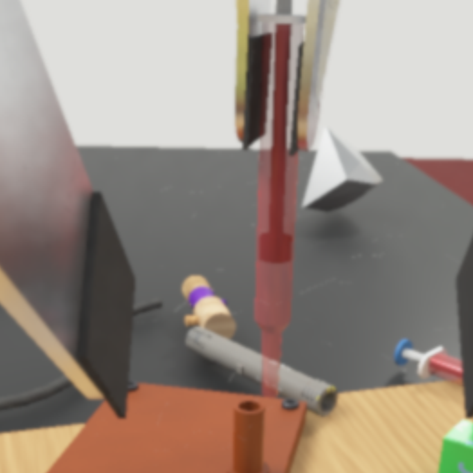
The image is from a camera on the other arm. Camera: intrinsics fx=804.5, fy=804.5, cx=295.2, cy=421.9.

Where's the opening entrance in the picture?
(249, 406)
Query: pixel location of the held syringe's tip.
(270, 394)
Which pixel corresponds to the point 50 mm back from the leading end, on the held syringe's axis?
(276, 224)
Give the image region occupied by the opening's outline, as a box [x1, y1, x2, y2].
[237, 401, 260, 411]
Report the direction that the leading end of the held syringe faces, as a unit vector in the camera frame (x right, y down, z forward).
[-0.05, 0.88, 0.47]
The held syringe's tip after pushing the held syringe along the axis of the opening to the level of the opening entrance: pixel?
(269, 403)
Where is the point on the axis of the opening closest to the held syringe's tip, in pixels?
(249, 397)
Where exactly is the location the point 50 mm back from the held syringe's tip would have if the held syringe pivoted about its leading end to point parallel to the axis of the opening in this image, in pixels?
(276, 224)
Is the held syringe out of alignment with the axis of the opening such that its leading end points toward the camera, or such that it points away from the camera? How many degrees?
0 degrees
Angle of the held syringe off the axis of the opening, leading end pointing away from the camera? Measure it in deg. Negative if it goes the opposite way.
0
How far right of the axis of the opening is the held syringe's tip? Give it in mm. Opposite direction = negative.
+5.9
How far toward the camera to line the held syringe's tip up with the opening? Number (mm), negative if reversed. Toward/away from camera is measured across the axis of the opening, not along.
+2.1
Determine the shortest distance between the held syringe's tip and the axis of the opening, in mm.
6.3 mm
